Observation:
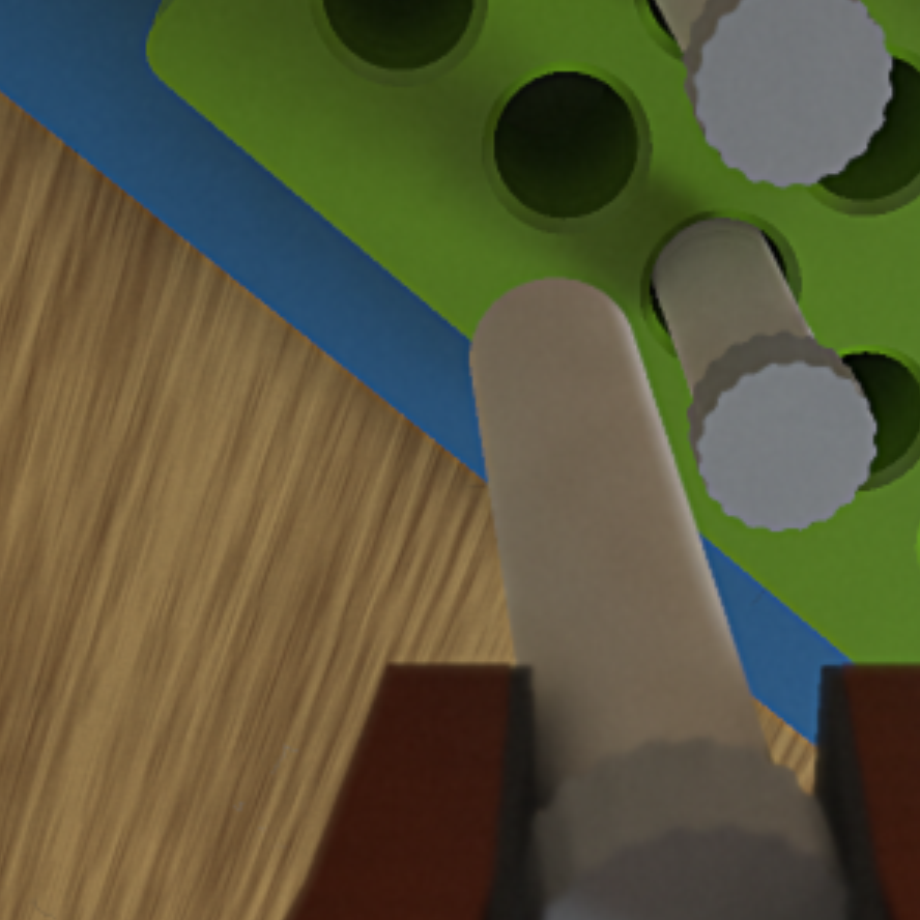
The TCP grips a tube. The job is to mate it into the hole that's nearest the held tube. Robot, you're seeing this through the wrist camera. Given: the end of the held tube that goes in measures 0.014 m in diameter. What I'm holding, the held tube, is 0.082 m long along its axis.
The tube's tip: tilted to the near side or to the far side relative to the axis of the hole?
near side
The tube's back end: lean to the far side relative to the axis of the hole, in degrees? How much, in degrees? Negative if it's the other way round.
2
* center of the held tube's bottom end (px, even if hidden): [552, 354]
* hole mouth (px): [567, 149]
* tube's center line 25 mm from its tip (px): [583, 484]
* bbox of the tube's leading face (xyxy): [478, 282, 625, 422]
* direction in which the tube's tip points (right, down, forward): [-0.12, -0.57, 0.81]
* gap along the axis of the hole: 61 mm
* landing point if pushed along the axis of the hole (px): [510, 152]
